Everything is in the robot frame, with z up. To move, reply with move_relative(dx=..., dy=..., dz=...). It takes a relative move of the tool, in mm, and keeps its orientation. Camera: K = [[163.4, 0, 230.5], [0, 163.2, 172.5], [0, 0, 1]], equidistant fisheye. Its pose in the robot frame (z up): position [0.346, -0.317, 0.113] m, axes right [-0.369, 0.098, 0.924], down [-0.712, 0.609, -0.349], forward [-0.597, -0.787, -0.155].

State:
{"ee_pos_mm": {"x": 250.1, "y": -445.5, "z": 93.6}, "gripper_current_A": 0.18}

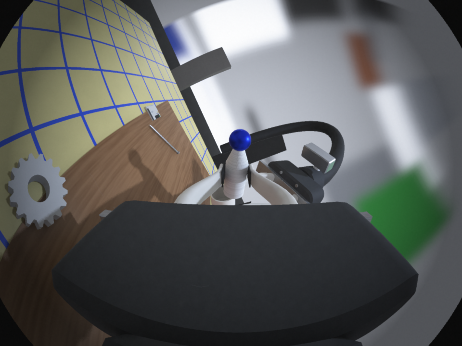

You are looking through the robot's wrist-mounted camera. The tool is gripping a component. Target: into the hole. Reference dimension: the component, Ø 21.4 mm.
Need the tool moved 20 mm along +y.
move_relative(dx=0.0, dy=20.0, dz=0.0)
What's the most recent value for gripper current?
0.18 A
